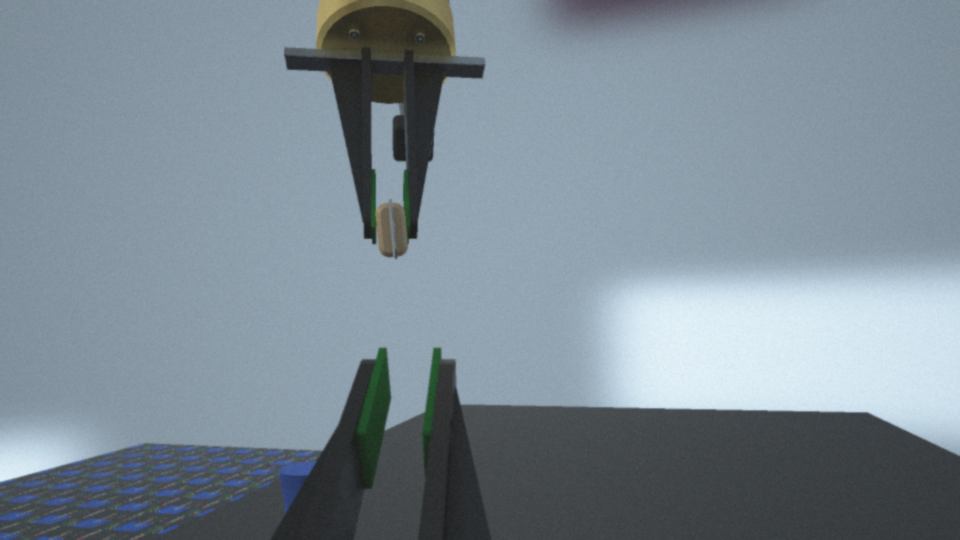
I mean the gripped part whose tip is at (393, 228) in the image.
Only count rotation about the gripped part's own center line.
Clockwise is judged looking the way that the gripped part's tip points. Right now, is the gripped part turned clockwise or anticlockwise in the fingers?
Clockwise
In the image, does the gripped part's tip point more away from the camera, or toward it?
Toward
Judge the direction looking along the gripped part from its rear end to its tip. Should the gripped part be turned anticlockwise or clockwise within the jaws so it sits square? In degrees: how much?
Anticlockwise, 5 degrees
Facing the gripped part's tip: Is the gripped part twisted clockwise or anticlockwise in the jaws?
Anticlockwise
